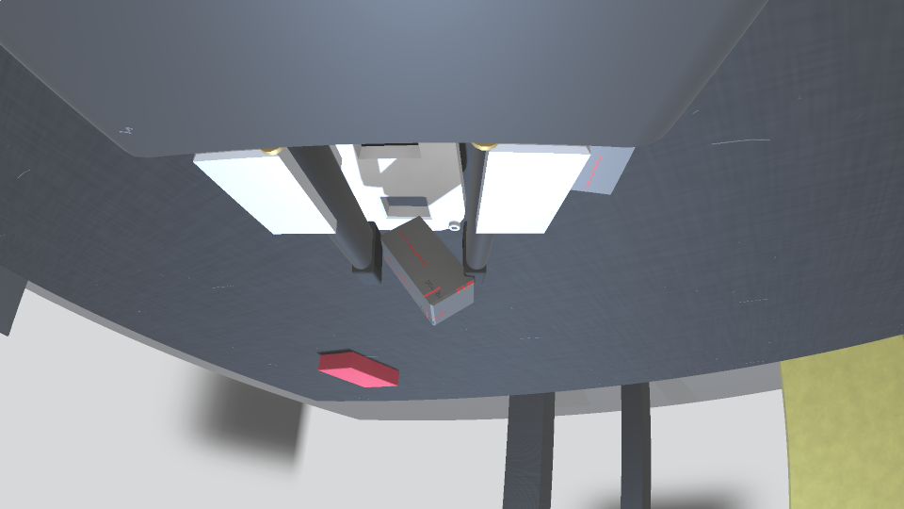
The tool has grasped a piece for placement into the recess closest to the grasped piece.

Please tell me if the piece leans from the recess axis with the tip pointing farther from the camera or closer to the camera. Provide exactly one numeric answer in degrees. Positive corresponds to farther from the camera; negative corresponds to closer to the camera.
19
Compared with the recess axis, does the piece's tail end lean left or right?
Right
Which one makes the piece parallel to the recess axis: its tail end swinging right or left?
Left
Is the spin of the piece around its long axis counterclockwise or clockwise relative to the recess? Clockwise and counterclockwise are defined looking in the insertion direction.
Clockwise
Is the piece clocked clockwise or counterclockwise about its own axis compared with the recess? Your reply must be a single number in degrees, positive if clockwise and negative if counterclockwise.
6
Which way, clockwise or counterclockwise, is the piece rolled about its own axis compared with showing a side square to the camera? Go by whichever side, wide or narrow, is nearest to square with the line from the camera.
Clockwise
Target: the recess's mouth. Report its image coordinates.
(405, 208)
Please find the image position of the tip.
(400, 236)
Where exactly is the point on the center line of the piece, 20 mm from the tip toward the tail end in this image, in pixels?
(426, 268)
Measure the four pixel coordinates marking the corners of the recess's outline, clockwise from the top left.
(379, 197), (425, 197), (430, 218), (387, 217)
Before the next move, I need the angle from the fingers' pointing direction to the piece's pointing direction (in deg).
70
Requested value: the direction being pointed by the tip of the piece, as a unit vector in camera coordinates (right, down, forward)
[-0.55, -0.64, 0.53]
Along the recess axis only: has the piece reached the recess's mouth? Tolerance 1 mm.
No
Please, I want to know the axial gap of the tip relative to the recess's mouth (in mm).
14.2
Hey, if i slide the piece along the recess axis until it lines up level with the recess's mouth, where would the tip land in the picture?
(405, 208)
